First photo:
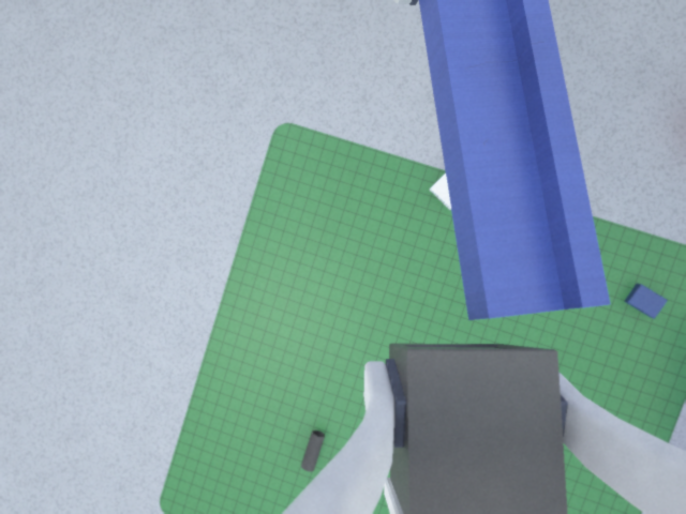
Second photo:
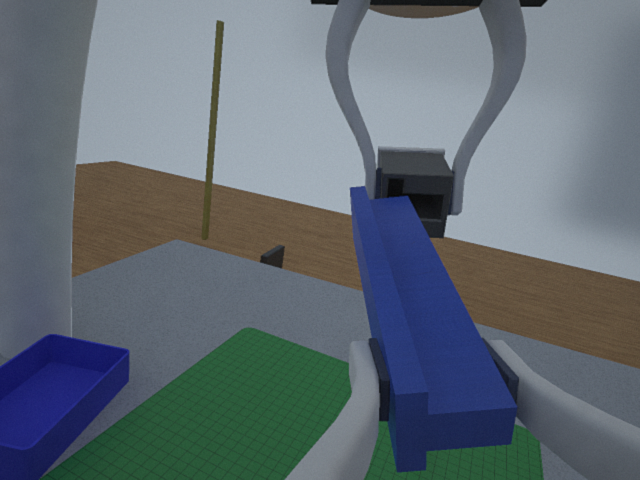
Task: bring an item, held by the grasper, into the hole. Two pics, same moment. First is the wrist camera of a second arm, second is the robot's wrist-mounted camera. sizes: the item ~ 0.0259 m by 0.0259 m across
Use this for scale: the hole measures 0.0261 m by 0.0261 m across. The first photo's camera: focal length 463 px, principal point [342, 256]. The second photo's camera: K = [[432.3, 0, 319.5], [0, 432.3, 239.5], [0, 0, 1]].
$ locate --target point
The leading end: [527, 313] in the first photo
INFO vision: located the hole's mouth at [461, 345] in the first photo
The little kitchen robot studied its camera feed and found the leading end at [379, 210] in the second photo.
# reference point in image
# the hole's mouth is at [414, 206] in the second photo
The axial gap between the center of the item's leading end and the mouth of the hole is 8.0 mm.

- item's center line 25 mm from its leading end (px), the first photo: [510, 216]
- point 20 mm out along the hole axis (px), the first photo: [459, 265]
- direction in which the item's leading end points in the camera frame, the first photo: [0.11, 0.98, -0.15]
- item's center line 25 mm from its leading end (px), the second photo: [388, 236]
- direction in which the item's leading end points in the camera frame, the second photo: [-0.02, -0.47, 0.88]
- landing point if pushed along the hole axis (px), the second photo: [379, 204]
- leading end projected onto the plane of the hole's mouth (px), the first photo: [529, 346]
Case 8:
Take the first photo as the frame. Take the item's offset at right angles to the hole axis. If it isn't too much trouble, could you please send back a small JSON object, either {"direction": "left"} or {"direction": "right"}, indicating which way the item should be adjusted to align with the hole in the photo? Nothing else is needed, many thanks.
{"direction": "left"}
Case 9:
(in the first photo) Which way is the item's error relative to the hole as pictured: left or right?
Right
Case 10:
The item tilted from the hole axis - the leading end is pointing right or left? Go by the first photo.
right
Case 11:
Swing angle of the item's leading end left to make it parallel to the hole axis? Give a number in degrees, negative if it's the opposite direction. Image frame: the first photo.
+7
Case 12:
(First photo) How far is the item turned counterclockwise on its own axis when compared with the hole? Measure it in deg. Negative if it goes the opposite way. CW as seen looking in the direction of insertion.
+6
